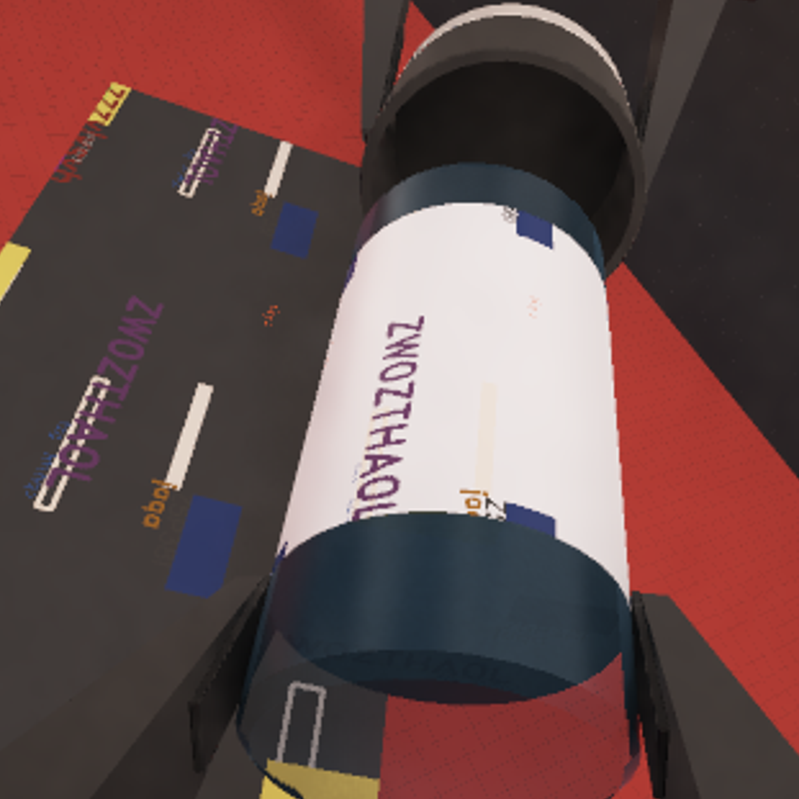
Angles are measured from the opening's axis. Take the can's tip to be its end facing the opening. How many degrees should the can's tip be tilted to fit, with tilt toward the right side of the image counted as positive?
2°

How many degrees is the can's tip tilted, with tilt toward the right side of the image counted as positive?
-2°

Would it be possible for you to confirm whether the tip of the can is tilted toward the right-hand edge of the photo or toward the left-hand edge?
It is tilted toward the left-hand edge.

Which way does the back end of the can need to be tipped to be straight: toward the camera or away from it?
The back end needs to be tipped toward the camera.

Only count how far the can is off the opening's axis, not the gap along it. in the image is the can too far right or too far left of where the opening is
too far left

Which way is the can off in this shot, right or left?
It's off to the left.

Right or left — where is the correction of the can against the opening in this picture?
Right

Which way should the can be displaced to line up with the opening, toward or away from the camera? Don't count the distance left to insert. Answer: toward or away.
toward
